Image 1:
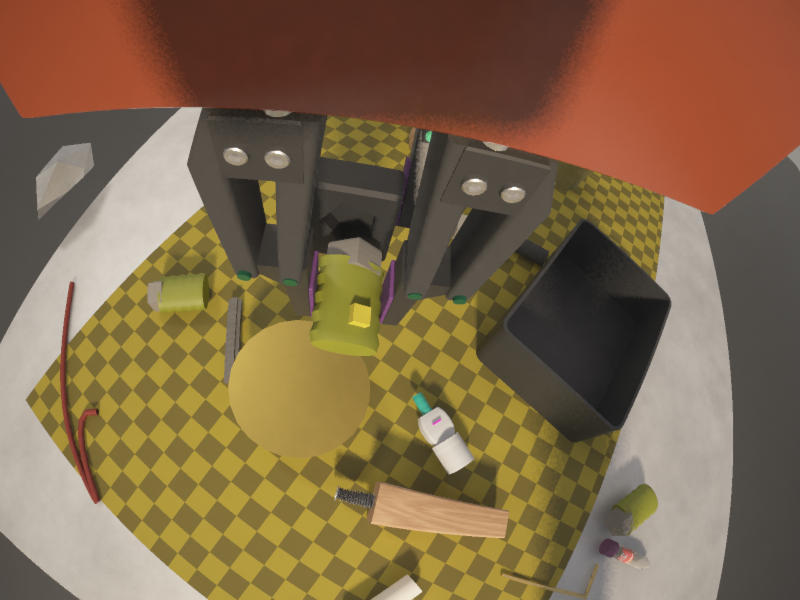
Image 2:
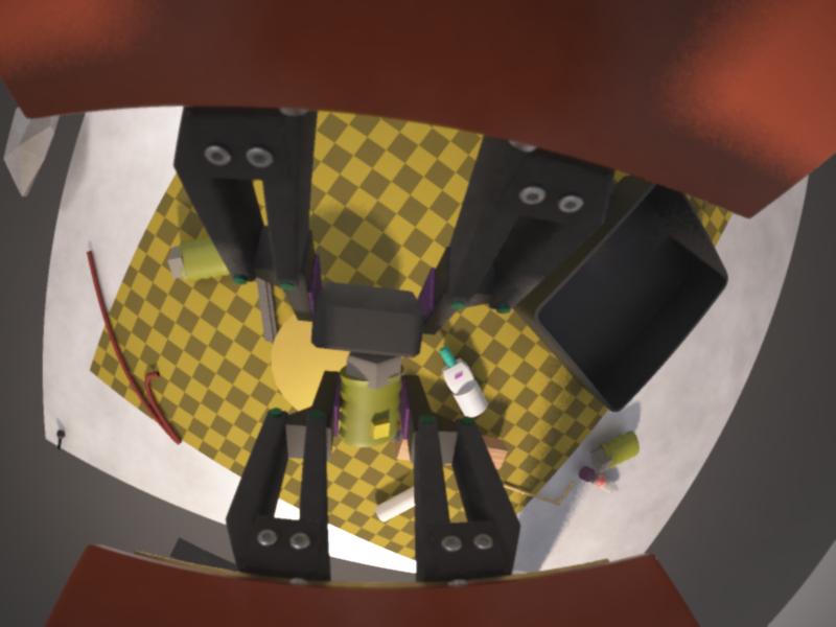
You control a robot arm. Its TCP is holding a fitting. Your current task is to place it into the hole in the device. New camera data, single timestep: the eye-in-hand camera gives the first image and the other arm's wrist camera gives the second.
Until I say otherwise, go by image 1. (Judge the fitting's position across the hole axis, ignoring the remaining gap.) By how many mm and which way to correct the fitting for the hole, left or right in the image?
4 mm left
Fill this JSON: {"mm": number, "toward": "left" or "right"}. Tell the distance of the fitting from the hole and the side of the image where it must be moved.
{"mm": 4, "toward": "left"}
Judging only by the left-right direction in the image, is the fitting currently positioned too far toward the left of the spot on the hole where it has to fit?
No
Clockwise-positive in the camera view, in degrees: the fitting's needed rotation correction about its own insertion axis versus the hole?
-24°
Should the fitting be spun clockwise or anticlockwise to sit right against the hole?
anticlockwise
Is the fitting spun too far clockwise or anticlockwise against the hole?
clockwise
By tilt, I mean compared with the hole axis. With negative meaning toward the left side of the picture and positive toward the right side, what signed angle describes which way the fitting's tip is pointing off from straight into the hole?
-3°
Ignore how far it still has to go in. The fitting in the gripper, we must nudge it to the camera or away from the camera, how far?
To the camera, 6 mm.
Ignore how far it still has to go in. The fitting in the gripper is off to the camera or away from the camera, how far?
Away from the camera, 6 mm.
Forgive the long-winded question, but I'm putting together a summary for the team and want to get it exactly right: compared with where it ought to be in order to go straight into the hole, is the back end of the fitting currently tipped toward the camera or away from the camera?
Away
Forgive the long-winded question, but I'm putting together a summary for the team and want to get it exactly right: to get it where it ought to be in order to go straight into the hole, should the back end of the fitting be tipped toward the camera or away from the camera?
Toward
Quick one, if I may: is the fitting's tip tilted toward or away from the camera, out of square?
Toward
